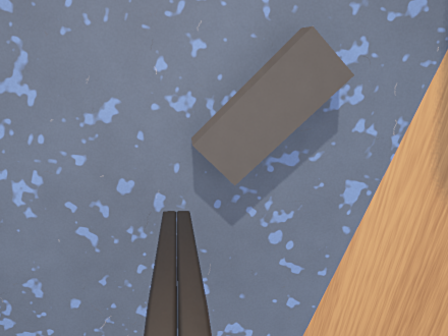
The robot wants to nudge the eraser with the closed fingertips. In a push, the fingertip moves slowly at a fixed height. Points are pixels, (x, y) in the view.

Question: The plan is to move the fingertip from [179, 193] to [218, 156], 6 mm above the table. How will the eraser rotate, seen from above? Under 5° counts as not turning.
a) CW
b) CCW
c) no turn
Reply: c
